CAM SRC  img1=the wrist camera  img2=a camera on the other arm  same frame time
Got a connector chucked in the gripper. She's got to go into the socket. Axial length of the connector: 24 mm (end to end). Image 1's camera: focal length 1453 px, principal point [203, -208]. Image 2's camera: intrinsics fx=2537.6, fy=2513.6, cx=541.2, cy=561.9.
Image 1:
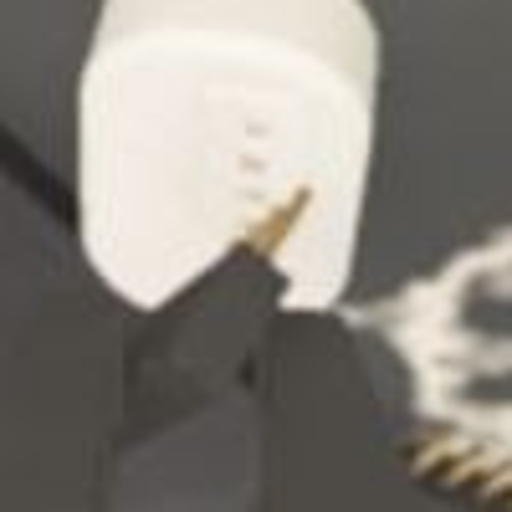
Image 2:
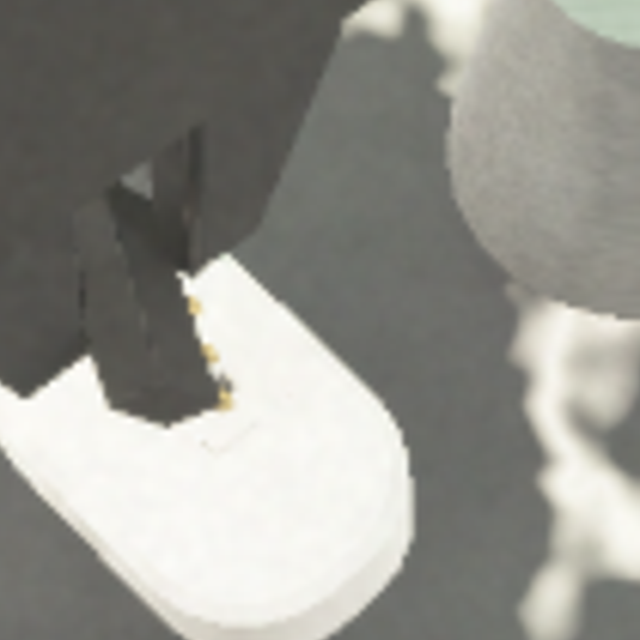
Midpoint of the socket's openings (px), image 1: [253, 183]
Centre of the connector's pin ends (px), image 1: [270, 218]
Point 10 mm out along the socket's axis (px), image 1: [239, 267]
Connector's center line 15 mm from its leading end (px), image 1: [195, 331]
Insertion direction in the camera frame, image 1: [0.16, -0.61, 0.78]
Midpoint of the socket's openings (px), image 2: [169, 335]
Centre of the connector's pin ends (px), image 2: [204, 333]
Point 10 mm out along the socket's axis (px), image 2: [155, 291]
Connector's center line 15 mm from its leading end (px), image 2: [141, 306]
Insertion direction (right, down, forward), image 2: [0.00, 0.34, 0.94]
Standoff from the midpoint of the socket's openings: 2 mm
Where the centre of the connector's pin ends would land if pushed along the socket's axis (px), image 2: [206, 341]
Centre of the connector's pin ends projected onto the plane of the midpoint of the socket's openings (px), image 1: [272, 204]
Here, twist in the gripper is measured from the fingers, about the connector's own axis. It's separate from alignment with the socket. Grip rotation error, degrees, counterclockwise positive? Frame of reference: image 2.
-26°
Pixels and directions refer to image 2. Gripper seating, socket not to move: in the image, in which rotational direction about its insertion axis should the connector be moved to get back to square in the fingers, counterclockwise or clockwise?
Counterclockwise
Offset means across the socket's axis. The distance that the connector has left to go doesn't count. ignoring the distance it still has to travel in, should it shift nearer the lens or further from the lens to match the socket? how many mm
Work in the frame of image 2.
further from the lens, 2 mm
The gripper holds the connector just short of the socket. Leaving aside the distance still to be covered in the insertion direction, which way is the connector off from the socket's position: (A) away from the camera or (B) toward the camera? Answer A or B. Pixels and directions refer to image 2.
B
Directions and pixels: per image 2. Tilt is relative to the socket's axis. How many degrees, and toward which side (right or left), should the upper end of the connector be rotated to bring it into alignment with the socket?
19° to the right
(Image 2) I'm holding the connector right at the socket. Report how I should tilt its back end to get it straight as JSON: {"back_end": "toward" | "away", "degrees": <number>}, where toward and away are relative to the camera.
{"back_end": "away", "degrees": 9}
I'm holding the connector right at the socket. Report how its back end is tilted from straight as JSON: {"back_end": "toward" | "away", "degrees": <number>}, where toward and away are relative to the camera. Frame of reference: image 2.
{"back_end": "toward", "degrees": 9}
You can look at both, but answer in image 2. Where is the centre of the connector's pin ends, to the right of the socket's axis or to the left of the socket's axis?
Right
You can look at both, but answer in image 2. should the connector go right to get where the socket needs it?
no
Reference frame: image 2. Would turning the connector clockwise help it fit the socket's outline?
No.
